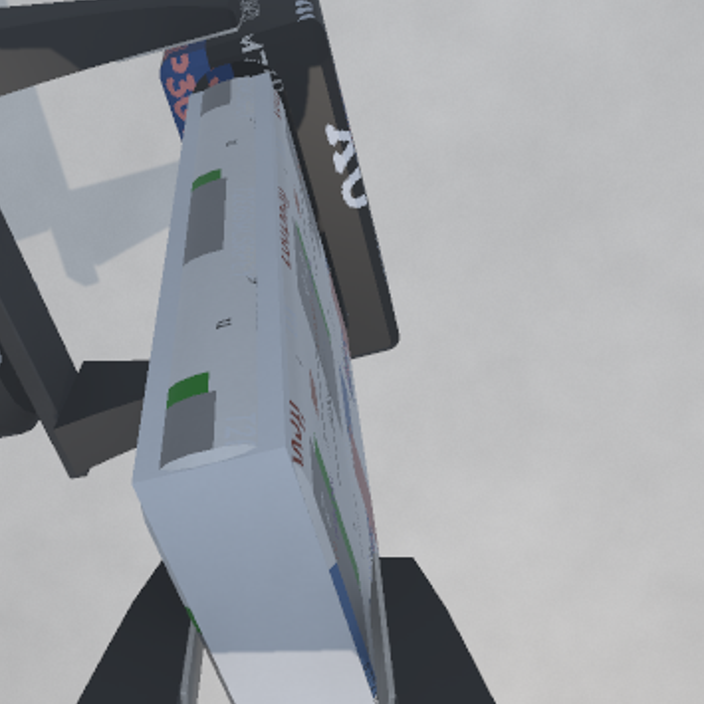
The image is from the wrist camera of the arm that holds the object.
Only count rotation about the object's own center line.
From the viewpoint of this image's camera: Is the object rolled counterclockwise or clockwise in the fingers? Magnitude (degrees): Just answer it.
counterclockwise, 16°
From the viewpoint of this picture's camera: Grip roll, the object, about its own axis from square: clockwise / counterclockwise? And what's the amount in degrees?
counterclockwise, 16°
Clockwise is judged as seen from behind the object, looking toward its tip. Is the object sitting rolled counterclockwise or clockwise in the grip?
counterclockwise
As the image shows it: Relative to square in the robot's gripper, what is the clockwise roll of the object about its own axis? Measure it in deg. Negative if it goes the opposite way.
-16
